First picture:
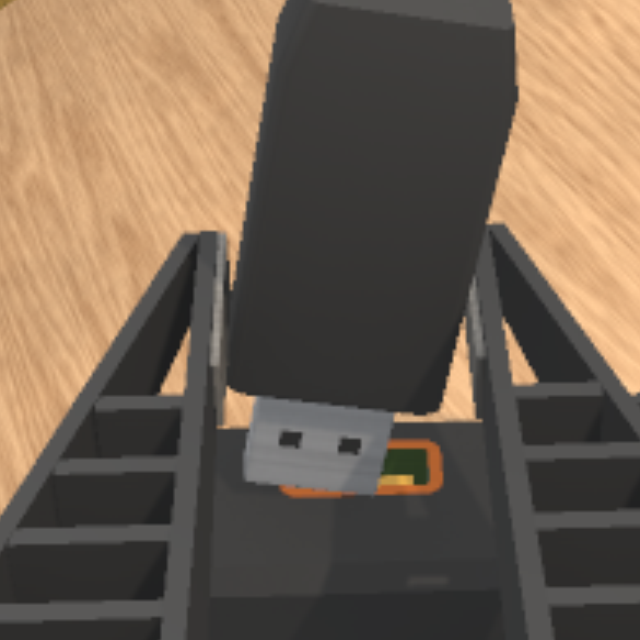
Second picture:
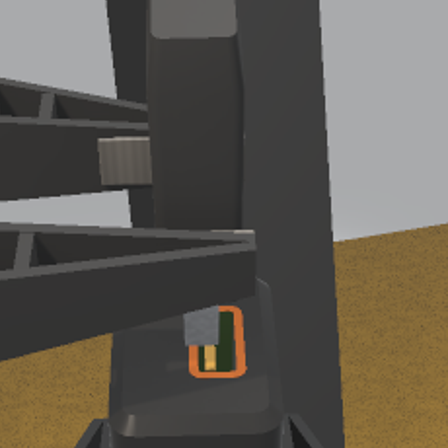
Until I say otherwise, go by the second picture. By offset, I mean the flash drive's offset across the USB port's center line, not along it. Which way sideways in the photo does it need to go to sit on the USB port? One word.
right
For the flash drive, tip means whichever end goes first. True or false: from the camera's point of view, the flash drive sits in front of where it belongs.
False
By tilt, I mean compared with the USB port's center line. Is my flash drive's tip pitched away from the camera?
Yes.
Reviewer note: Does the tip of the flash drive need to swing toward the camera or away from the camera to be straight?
The tip needs to swing 11° toward the camera.
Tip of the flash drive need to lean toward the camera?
Yes
